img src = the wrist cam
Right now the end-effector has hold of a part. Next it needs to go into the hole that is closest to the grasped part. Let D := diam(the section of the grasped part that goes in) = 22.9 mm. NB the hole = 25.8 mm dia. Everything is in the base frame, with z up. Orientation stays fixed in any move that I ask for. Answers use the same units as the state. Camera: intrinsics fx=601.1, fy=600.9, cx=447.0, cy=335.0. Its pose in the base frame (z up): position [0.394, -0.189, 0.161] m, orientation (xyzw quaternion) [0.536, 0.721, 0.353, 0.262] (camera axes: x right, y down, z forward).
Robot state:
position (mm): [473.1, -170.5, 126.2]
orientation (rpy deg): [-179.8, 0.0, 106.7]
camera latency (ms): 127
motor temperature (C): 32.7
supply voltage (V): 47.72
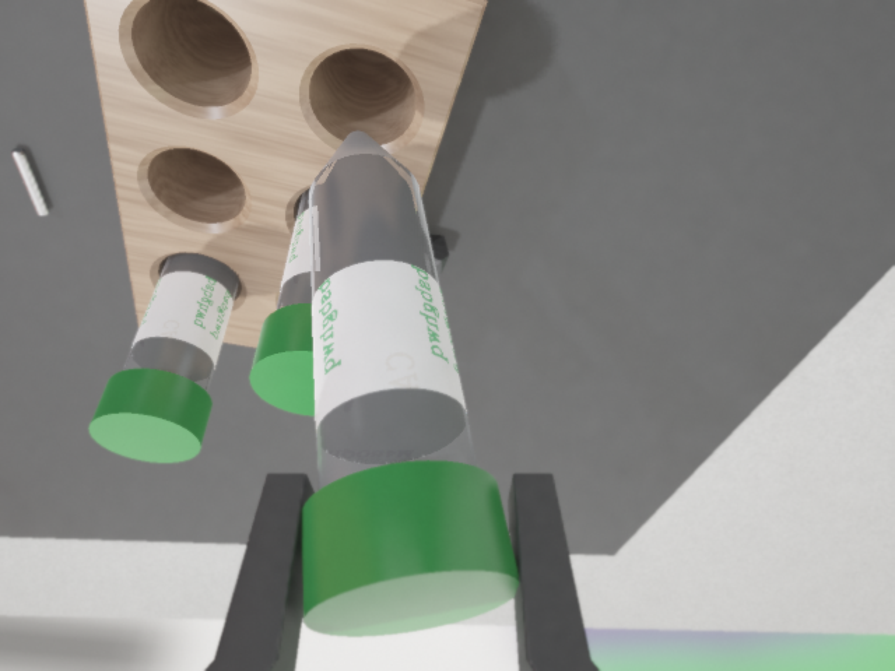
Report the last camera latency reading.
127 ms
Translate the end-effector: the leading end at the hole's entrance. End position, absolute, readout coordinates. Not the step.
[472.2, -170.9, 112.9]
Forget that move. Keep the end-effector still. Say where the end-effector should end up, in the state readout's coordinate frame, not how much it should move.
[473.1, -170.5, 126.2]
